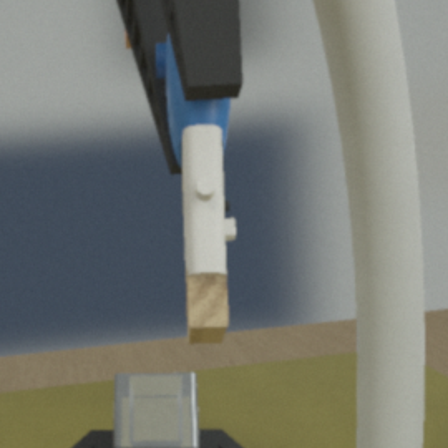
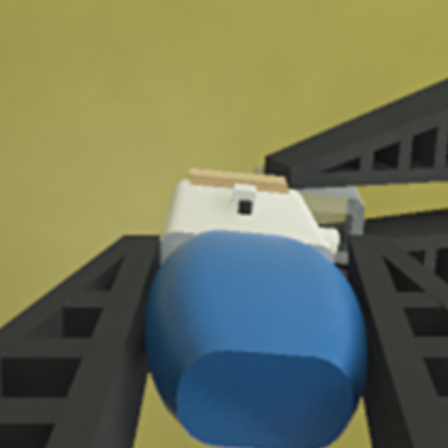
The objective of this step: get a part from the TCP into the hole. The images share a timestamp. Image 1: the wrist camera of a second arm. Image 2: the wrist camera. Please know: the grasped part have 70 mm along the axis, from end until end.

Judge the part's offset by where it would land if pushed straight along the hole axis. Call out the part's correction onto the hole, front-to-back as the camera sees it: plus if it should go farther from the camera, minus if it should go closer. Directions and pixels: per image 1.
-14.5 mm

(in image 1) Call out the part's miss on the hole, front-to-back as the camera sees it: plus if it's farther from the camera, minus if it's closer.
+14.5 mm

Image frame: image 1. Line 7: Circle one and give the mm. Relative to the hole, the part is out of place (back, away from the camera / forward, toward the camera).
Back, away from the camera, 14.5 mm

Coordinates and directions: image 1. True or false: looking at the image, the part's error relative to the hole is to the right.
True

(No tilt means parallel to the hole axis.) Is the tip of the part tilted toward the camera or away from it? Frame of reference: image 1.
away

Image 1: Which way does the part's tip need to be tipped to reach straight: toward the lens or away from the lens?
Toward the lens, by 3°.

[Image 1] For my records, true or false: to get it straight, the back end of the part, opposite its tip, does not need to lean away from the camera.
False
